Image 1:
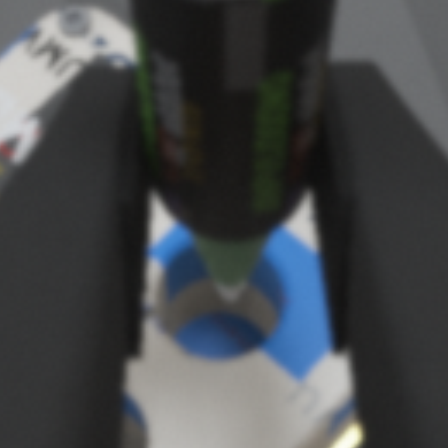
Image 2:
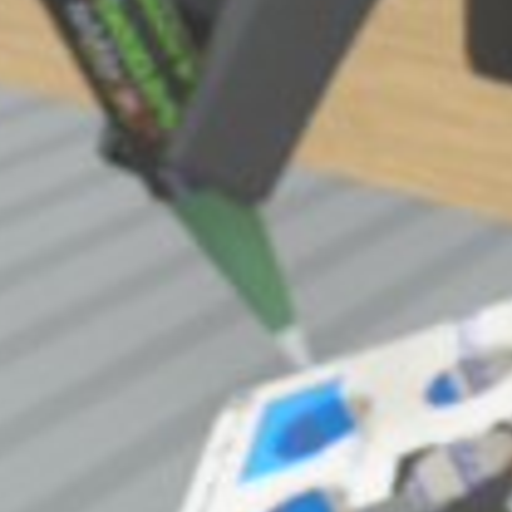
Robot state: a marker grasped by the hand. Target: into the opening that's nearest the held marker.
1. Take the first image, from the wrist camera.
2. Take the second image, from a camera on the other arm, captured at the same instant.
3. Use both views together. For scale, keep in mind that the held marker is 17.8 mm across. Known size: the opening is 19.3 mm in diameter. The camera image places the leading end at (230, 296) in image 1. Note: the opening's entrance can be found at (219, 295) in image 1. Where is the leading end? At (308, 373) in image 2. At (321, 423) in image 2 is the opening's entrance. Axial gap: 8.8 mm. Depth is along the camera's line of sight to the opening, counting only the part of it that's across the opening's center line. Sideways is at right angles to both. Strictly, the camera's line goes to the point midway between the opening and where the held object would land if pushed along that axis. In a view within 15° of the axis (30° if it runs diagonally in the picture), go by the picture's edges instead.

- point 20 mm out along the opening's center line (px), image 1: (218, 244)
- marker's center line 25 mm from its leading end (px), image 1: (231, 226)
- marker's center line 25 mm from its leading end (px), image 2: (244, 256)
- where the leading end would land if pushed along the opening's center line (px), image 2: (330, 412)
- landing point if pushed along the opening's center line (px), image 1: (230, 316)
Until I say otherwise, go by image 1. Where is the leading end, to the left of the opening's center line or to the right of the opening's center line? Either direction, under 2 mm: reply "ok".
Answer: ok
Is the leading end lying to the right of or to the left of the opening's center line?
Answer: right
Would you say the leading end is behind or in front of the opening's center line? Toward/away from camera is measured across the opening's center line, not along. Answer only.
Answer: in front
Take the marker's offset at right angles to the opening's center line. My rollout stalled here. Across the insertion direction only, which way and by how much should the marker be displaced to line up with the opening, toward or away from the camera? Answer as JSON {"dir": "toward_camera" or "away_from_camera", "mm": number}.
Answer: {"dir": "away_from_camera", "mm": 3.2}
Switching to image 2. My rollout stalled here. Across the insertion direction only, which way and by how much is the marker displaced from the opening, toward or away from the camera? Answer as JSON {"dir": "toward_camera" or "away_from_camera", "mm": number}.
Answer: {"dir": "away_from_camera", "mm": 2.6}
